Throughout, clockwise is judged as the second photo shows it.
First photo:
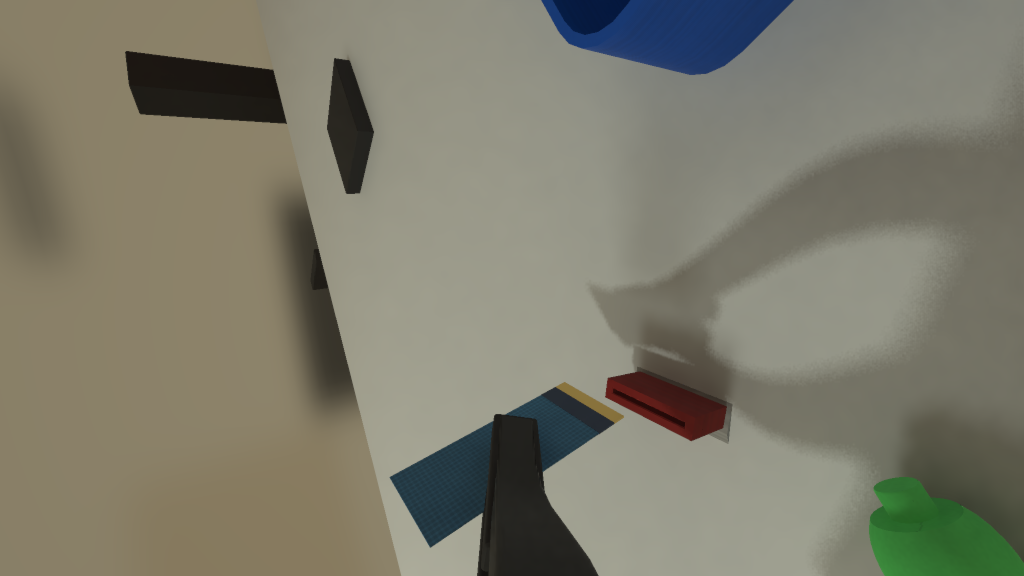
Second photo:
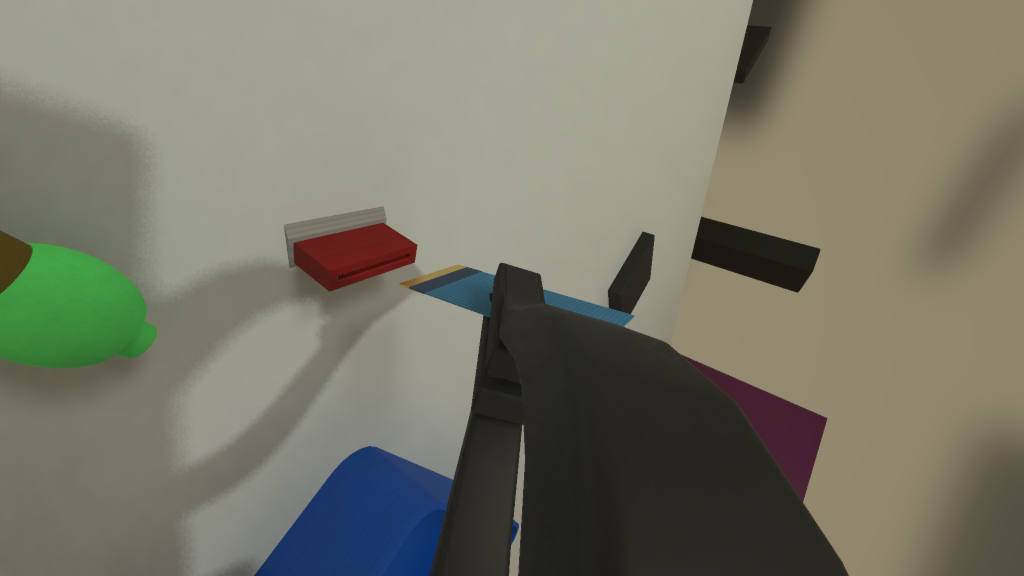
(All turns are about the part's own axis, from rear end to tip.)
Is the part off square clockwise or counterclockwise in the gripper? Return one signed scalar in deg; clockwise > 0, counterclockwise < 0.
-5.3
